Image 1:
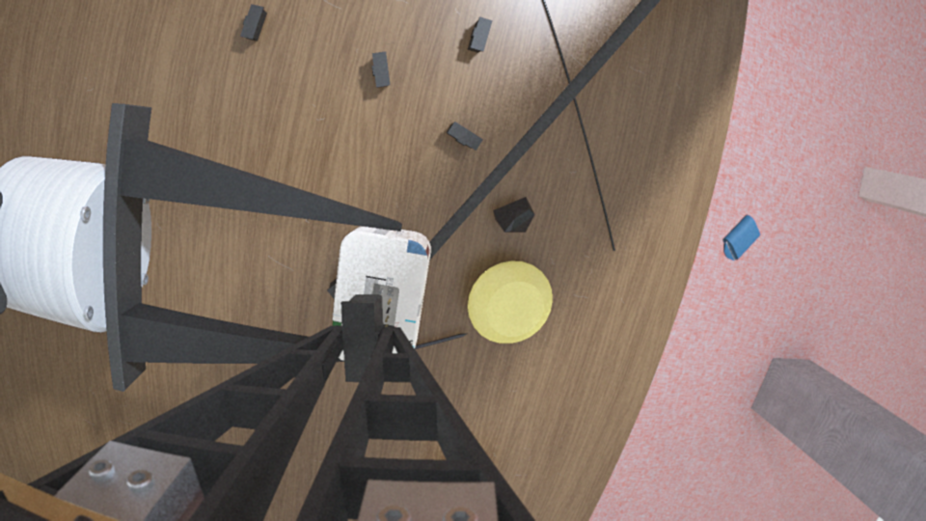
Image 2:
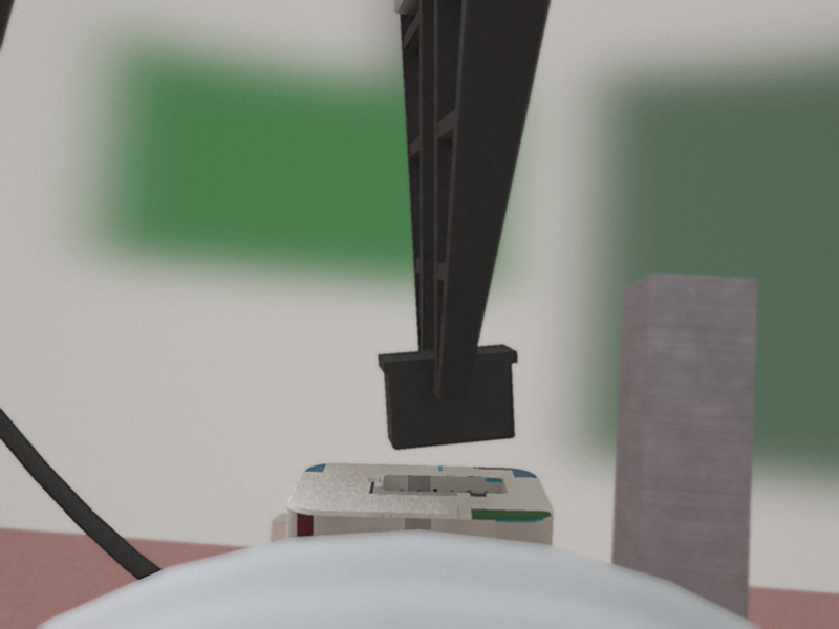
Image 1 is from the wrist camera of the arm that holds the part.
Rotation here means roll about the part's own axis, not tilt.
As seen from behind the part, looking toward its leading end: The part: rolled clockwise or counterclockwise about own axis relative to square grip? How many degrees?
0.0°

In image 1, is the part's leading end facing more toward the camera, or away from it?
Away
